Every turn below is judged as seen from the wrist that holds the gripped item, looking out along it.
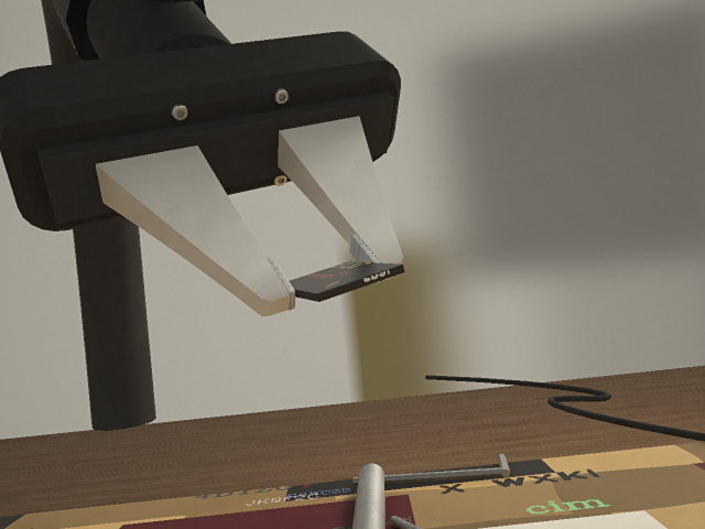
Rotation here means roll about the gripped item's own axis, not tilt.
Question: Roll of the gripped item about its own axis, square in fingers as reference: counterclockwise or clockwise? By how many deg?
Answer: Clockwise, 2 degrees

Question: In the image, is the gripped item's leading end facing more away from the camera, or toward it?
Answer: Toward

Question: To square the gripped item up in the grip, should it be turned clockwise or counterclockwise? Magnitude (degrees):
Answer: Counterclockwise, 2 degrees
